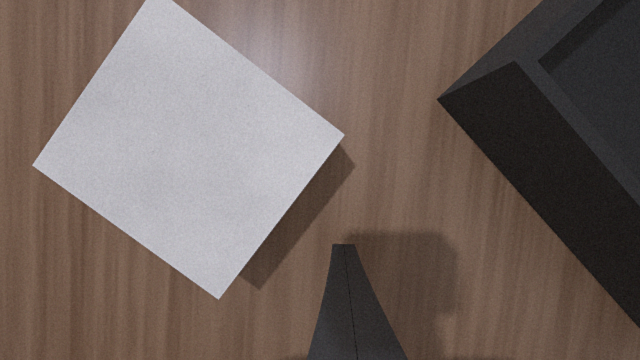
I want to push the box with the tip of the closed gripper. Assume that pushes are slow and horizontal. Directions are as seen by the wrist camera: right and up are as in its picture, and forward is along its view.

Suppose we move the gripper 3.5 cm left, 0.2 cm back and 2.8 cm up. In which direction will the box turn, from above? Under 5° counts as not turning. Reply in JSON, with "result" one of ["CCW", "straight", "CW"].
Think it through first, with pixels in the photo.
The push goes from [342, 250] to [251, 180].
In the photo, it goes mostly left.
The center of mass is at [208, 151]. Projected to the push's height, it's at [213, 151].
The push's line passes through the center of mass.
Pushing left, through the center of mass, slides it with almost no turn.
Answer: {"result": "straight"}

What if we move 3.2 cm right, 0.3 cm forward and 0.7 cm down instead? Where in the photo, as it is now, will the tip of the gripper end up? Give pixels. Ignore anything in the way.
[422, 265]

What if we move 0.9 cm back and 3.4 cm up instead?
[344, 163]

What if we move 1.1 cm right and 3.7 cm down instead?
[369, 343]

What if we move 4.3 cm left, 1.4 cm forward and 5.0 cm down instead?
[243, 356]
